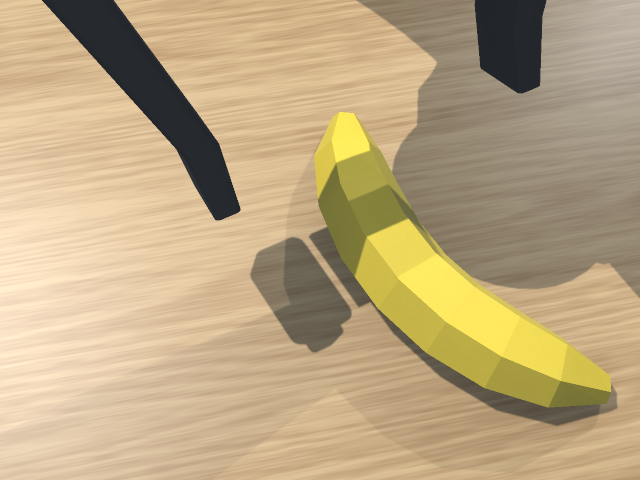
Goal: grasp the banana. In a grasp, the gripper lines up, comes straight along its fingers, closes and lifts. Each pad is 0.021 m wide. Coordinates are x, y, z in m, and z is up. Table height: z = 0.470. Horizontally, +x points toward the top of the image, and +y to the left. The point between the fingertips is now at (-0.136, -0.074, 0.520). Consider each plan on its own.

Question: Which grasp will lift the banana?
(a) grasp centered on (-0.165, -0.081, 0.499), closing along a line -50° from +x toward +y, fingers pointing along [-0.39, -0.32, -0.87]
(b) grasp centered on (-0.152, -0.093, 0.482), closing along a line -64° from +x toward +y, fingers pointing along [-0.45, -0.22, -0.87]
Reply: (b)

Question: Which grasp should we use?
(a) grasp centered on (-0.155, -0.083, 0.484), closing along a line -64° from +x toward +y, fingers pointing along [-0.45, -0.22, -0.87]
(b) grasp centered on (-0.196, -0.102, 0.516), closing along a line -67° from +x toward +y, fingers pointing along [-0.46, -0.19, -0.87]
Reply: (a)

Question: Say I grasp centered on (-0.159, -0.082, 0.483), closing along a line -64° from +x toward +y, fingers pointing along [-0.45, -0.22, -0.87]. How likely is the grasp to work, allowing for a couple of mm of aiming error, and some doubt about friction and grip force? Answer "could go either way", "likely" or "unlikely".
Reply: likely
